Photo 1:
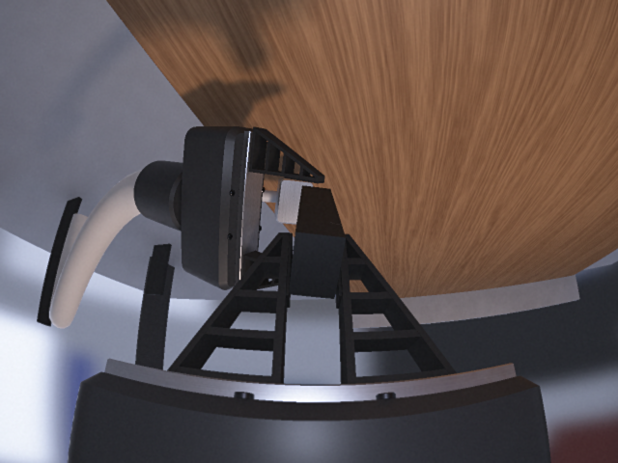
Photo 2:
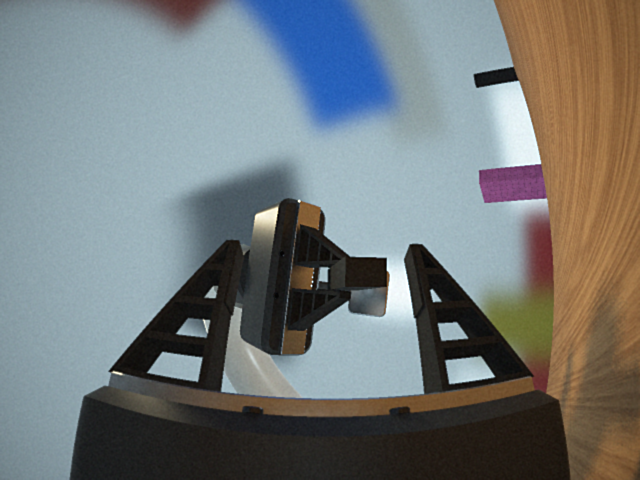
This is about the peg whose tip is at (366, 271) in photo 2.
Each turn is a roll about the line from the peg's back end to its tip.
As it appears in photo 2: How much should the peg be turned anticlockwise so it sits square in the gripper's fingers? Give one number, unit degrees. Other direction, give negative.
-5.5
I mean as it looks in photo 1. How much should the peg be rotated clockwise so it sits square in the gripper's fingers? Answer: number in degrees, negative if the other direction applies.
-5.5
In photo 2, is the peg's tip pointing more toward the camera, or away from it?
toward
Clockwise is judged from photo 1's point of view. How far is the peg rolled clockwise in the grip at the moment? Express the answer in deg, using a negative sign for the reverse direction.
5.5
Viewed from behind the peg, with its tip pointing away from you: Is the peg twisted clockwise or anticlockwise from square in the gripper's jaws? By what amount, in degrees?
clockwise, 5.5 deg
